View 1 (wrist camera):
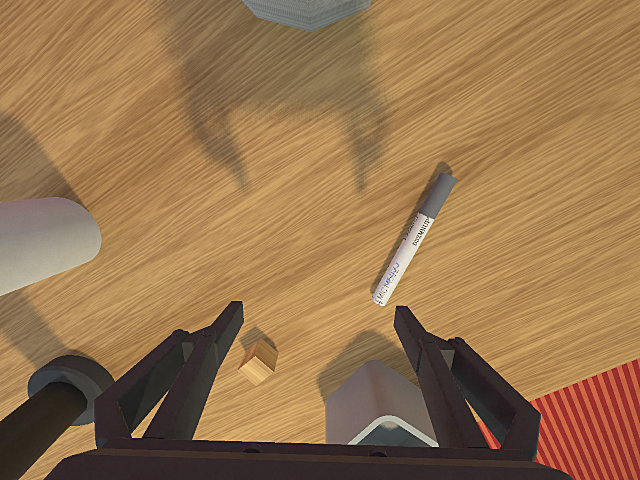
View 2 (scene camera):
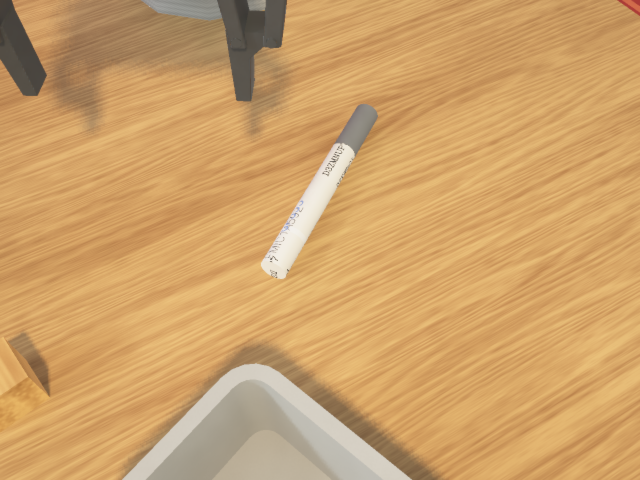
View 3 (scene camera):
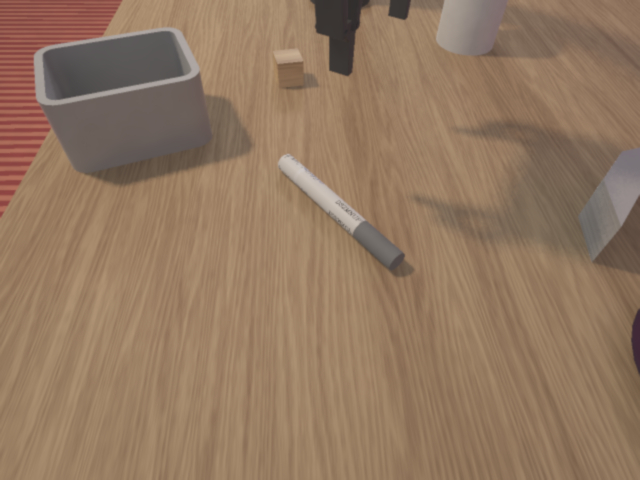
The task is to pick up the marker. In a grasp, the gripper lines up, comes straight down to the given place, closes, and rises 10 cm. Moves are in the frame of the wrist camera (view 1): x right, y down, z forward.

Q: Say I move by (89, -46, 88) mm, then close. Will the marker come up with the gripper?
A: Yes.

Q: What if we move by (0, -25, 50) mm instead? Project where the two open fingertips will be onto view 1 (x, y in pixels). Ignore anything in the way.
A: (262, 265) and (376, 268)

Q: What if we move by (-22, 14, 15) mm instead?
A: (218, 326) and (356, 330)

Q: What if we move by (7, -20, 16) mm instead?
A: (260, 277) and (397, 280)

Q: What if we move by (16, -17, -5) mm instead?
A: (265, 286) and (422, 291)

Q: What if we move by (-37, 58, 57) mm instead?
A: (221, 359) and (332, 362)

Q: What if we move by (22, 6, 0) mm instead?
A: (278, 321) and (429, 325)

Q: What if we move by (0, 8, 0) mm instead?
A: (243, 325) and (394, 329)

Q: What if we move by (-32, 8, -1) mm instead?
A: (191, 324) and (344, 328)
